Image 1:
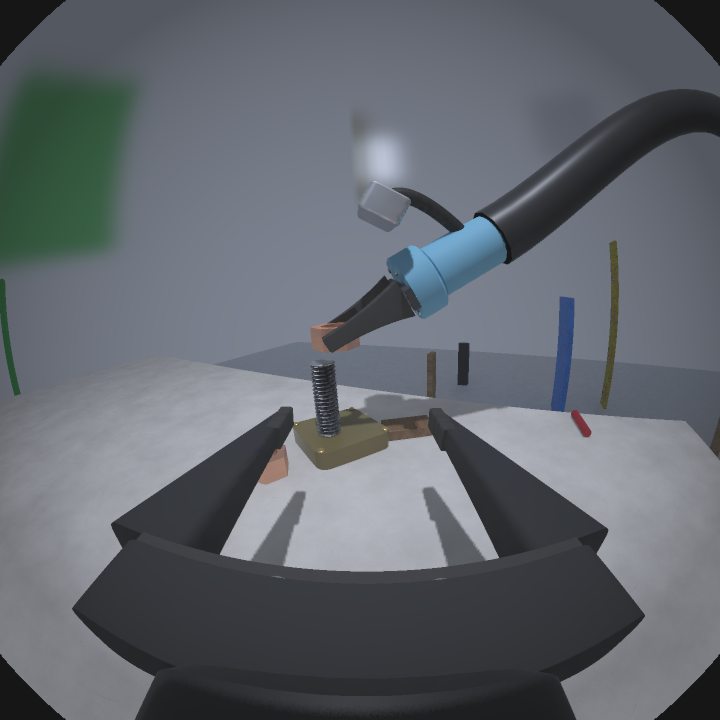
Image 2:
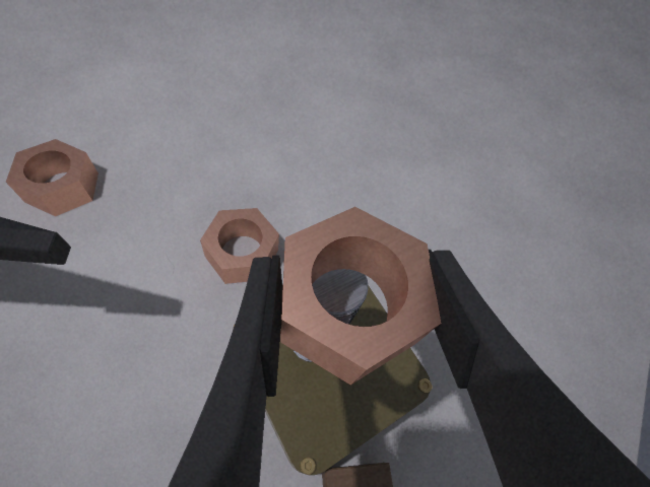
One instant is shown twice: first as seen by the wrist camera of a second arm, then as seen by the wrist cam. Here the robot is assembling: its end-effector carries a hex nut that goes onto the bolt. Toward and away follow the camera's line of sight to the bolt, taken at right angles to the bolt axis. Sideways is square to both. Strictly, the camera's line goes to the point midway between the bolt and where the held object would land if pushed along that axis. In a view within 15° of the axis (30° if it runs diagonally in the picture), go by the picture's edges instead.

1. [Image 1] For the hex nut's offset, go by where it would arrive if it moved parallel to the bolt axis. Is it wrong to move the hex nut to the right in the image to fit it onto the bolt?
Yes

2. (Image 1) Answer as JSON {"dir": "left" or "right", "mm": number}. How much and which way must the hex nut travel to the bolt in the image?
{"dir": "left", "mm": 14}

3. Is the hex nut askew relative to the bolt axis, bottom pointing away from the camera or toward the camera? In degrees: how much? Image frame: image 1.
away, 1°
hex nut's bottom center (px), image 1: (335, 347)
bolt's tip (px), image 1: (322, 361)
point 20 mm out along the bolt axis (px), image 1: (320, 340)
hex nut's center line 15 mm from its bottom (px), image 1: (334, 331)
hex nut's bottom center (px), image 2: (346, 306)
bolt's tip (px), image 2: (335, 281)
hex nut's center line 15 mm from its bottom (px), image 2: (356, 287)
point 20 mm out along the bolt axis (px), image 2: (346, 255)
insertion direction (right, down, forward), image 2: [-0.12, 0.50, 0.86]
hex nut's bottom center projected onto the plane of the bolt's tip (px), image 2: (339, 320)
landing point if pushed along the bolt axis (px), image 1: (336, 360)

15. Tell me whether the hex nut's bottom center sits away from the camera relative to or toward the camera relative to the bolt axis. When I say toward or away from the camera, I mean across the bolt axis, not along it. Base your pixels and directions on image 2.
toward

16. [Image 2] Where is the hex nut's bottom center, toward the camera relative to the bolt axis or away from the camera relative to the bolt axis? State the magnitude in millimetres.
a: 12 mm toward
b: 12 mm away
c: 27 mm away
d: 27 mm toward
a
